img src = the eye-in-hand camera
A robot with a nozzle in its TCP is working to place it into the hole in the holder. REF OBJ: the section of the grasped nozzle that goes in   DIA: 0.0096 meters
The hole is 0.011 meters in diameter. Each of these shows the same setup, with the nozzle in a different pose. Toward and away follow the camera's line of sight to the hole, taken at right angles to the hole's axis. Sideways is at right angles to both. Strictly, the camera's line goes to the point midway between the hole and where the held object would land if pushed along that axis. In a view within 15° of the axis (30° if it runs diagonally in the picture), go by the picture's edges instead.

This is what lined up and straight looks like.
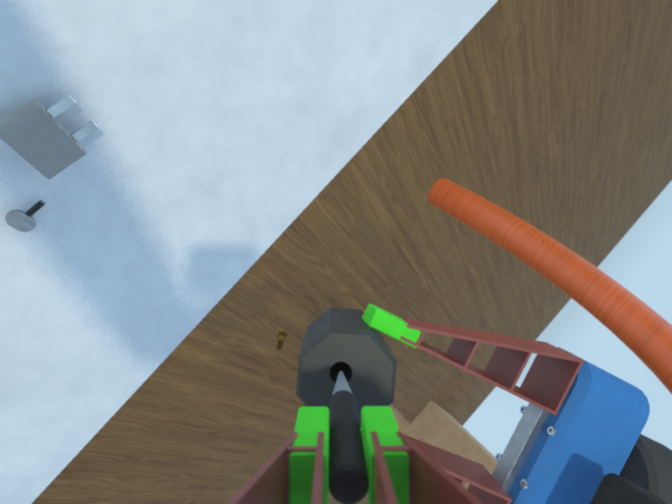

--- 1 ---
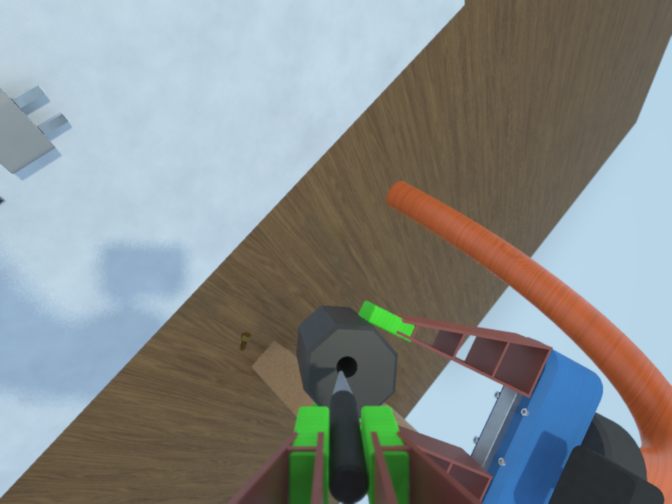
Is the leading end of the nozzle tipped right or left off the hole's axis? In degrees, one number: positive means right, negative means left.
7.1
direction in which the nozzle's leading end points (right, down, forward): [-0.01, -0.01, 1.00]

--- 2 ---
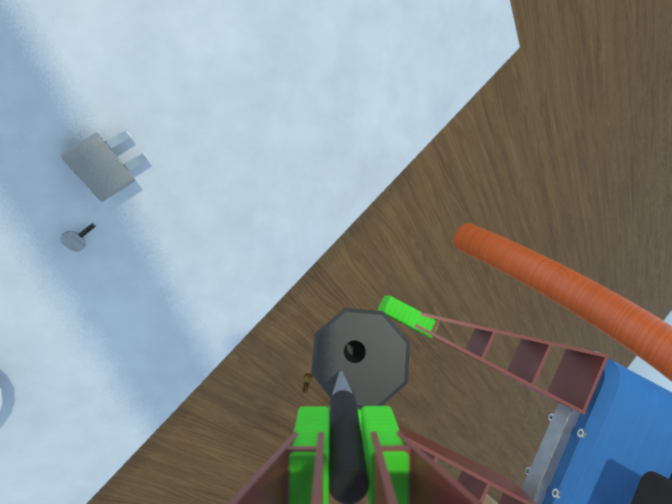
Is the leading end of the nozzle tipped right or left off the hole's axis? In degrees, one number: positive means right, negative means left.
-4.5
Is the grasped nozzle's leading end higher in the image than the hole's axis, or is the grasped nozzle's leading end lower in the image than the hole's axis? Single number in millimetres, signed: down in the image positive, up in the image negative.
9.7
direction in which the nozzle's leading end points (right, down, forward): [-0.01, -0.01, 1.00]

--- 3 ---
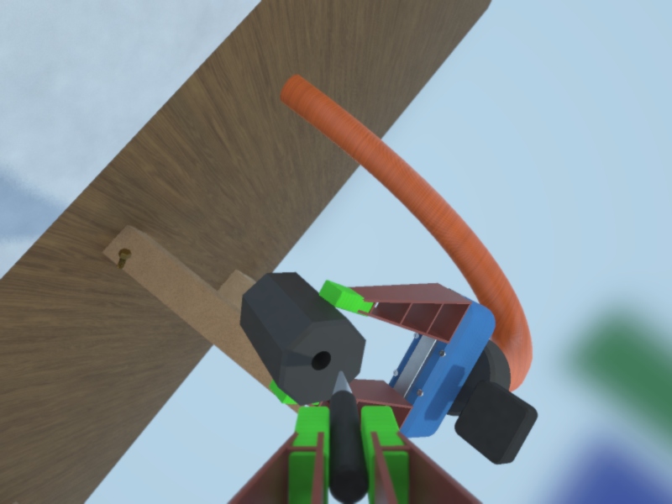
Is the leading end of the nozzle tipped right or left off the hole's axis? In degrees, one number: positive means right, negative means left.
10.9
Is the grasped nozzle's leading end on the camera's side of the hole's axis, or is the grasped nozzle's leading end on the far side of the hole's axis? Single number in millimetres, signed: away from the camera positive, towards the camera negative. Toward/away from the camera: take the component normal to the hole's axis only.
3.4
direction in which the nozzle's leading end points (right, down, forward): [-0.01, -0.01, 1.00]

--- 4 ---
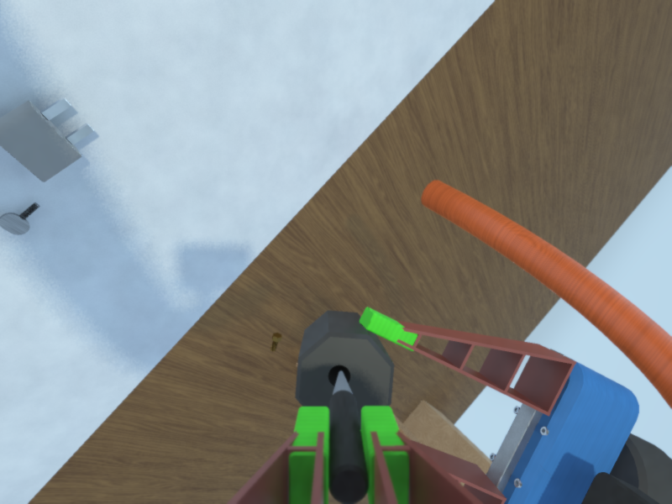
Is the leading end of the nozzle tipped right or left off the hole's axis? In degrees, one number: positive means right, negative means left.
1.1
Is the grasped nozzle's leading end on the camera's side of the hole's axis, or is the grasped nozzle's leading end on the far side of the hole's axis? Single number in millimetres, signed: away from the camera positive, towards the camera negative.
-2.3
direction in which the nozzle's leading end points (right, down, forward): [-0.01, -0.01, 1.00]

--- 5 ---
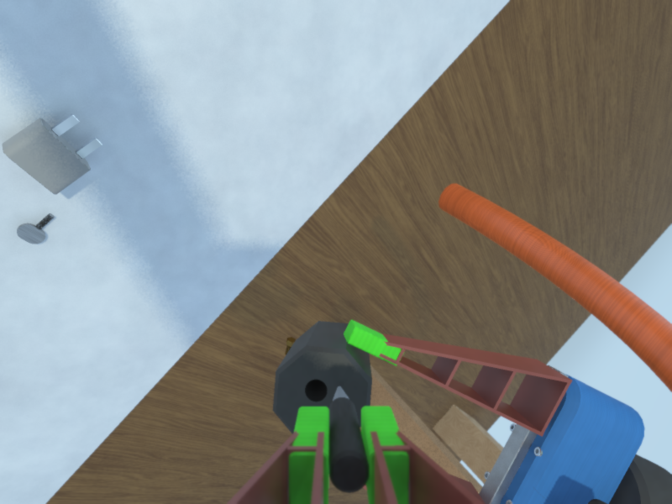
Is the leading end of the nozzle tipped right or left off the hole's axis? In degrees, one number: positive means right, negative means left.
-2.6
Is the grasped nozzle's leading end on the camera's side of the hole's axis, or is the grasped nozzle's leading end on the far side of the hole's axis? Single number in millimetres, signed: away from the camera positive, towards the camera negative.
-4.2
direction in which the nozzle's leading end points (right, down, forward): [-0.02, 0.10, 0.99]

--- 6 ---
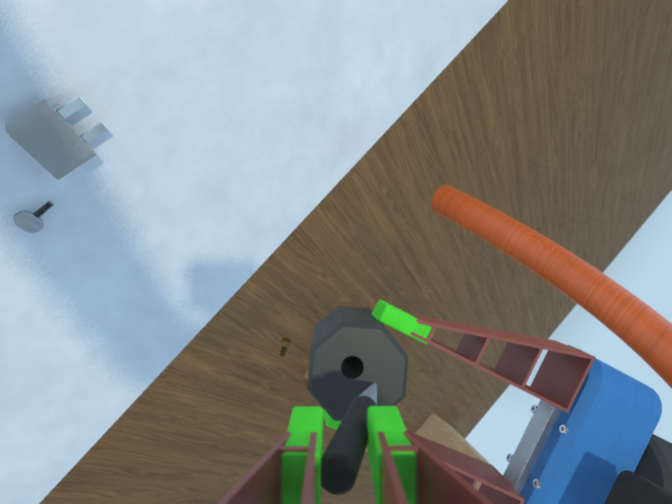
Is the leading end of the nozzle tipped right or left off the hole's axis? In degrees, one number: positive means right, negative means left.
10.9
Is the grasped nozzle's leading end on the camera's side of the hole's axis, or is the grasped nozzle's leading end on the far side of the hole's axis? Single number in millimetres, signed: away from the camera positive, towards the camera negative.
10.7
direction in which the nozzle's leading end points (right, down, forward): [0.20, 0.07, 0.98]

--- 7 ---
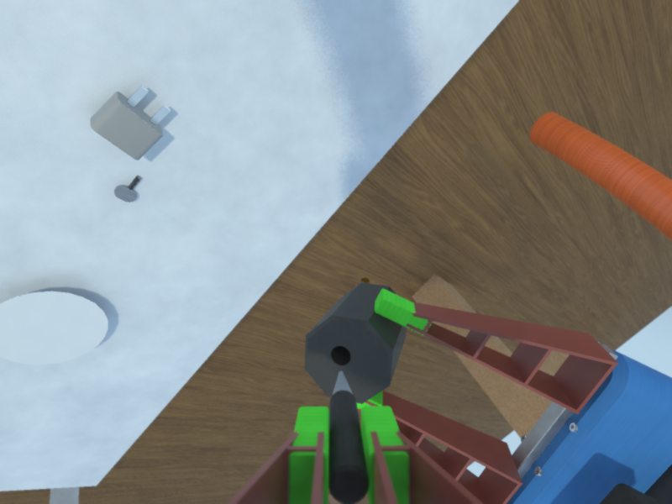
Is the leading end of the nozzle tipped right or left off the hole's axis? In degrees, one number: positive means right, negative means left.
-9.6
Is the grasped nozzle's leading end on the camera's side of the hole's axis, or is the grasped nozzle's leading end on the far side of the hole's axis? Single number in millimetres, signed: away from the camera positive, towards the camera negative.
-3.1
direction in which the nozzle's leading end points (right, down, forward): [-0.01, -0.01, 1.00]
